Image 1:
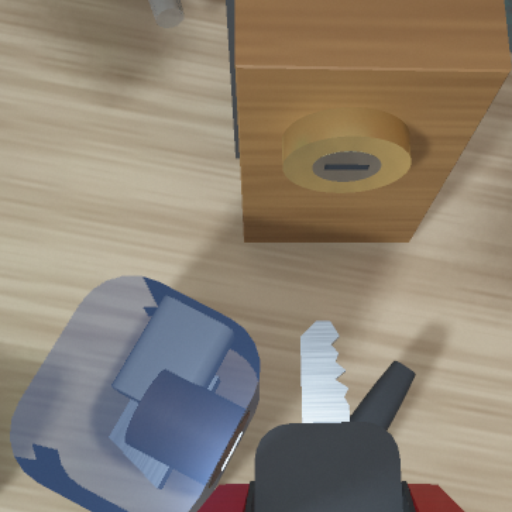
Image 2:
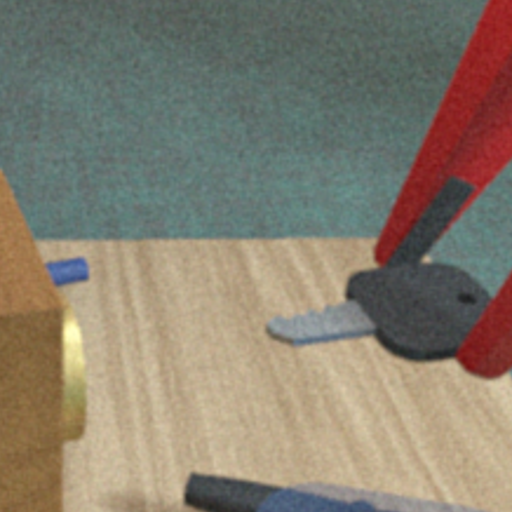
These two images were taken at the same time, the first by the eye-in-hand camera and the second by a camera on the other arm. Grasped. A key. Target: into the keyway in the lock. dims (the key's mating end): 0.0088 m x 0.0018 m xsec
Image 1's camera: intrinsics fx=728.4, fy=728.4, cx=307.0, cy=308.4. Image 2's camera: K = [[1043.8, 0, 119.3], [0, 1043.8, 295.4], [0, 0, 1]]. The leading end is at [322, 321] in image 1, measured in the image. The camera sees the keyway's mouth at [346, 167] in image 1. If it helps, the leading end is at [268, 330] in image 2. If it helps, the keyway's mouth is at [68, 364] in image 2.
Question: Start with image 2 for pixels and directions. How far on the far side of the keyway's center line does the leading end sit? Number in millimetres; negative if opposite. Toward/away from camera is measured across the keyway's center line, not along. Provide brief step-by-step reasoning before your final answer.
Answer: Image 2: leading end at [268, 330], keyway at [68, 364]
Image 1: leading end at [322, 321], keyway at [346, 167]
Let g be the gap along the axis, d the offset away from image 2's camera, and s the offset downward in image 2
s ≈ -1.3 mm
In image 2 it looks 36.4 mm out along the axis: 0.98 g - 0.2 d = 36.4
In image 1 it looks -5.8 mm across the axis (right is positive): 0.73 d - 0.69 s = -5.8
Solving: g = 35.3 mm, d = -9.2 mm
=> -9.2
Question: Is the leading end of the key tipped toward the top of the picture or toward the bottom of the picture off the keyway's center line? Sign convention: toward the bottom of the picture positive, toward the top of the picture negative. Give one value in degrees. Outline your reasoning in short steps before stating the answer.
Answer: Leading end at [268, 330]
30 mm back along its center line: [416, 311]
If it were straight, that would be at [416, 311]
The difference has a component of 0.0 px toward the top of the picture
At about 5.35 px/mm, that's 0.0 / 5.35 = 0.0 mm
Its tail end leans asin(0.0 / 30) = 0° that way
=> 0
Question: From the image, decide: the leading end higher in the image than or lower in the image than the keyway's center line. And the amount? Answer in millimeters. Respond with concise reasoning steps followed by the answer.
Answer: Leading end at [268, 330], keyway at [68, 364]
Gap along the axis ≈ 35.3 mm
Pushed straight in, it lands at [77, 356]
Its miss has a component of 7.4 px toward the top of the picture
Scale that way ≈ 5.72 px/mm
Offset = 7.4 / 5.72 = 1.3 mm
=> Higher, 1.3 mm
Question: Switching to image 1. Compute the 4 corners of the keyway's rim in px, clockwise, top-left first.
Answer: [325, 164], [369, 164], [367, 169], [324, 169]
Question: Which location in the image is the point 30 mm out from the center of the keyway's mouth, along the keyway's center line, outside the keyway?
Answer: [352, 303]
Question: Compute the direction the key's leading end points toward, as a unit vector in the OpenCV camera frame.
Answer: [-0.02, -0.97, 0.25]
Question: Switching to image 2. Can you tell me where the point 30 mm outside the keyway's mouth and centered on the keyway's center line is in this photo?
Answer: [224, 343]
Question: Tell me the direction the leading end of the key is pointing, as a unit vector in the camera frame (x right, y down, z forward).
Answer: [-0.96, 0.11, -0.26]
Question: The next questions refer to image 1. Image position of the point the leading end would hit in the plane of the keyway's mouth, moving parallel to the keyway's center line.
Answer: [317, 152]
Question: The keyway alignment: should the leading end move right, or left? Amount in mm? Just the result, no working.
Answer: Right, 5.9 mm
